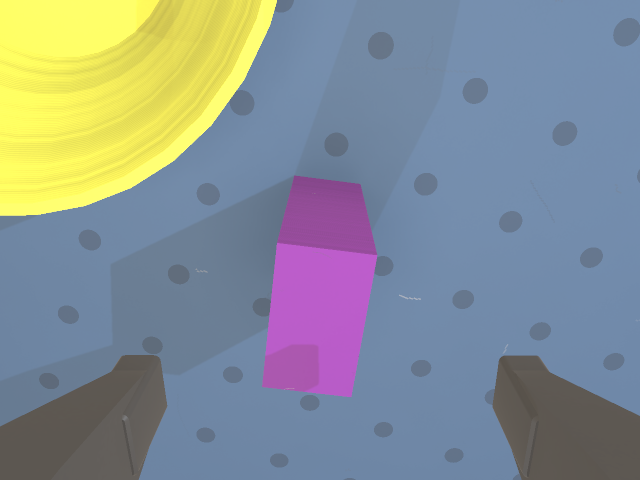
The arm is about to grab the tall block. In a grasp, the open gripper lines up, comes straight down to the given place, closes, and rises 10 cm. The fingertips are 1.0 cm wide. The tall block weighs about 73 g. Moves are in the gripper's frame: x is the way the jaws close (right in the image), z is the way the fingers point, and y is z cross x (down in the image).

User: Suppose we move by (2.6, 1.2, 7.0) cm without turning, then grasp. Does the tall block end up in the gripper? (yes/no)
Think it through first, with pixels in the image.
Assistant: Open fingertips: (312, 280) and (505, 279)
Their height above the table: 4.0 cm
Way in: a finger hits the tall block at (308, 346).
Answer: no

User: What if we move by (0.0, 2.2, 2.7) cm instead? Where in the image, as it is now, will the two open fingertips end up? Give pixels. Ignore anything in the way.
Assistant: (207, 387) and (451, 388)

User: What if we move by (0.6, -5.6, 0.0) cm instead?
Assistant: (161, 74) and (581, 70)

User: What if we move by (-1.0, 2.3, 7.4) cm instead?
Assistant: (207, 302) and (390, 302)
